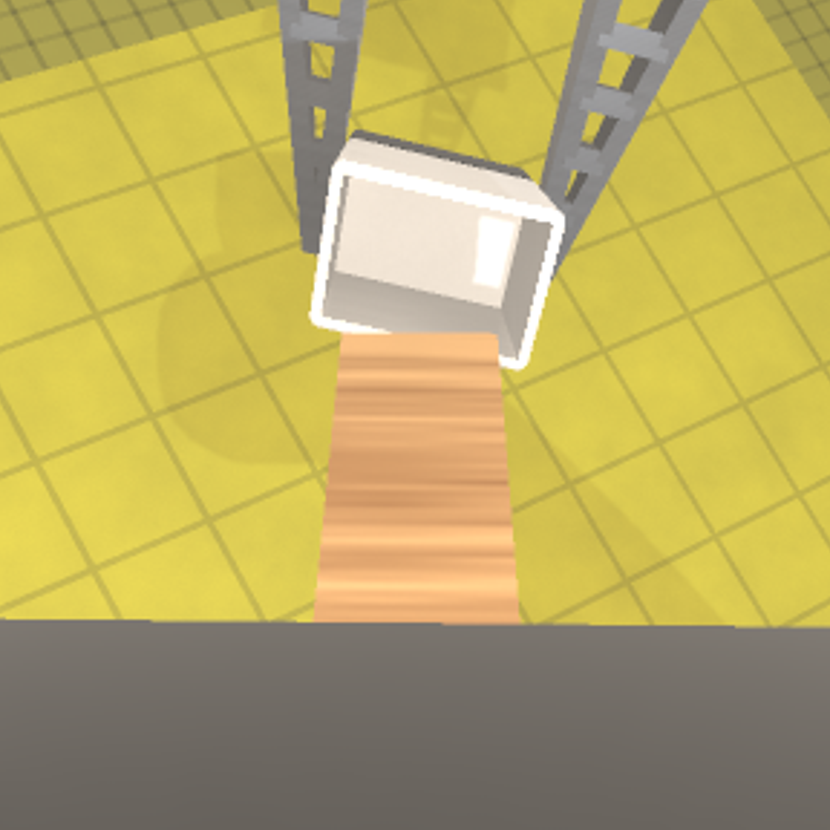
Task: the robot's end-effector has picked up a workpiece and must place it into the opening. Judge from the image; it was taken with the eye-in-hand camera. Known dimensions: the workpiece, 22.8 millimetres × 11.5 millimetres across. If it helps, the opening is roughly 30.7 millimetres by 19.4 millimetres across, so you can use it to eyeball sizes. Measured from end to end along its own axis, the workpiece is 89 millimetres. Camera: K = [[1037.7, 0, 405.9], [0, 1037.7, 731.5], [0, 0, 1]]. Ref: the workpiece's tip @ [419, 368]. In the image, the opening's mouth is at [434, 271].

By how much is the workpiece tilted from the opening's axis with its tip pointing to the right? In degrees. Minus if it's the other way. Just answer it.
1

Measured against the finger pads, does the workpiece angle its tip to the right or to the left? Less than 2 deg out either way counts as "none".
none

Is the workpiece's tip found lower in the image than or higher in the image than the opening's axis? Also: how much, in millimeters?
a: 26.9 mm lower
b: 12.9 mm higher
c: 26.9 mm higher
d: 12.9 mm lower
d

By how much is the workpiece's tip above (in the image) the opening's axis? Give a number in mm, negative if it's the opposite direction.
-12.9

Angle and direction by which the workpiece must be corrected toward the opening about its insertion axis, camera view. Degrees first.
12° clockwise

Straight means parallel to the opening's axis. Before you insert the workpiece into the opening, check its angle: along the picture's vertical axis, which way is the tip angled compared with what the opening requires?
Up

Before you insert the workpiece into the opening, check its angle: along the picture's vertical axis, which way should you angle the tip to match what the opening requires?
Down

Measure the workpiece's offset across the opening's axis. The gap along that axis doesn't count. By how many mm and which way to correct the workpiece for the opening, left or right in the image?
2.2 mm right
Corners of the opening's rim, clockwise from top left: [342, 173], [554, 223], [518, 360], [320, 316]
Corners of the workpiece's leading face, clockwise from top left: [341, 332], [497, 333], [492, 402], [345, 401]
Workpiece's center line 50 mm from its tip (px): [416, 598]
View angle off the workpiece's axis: 31 deg
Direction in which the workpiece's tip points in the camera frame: [0.01, -0.77, 0.63]
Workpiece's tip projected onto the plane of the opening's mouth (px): [418, 361]
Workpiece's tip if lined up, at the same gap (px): [435, 276]
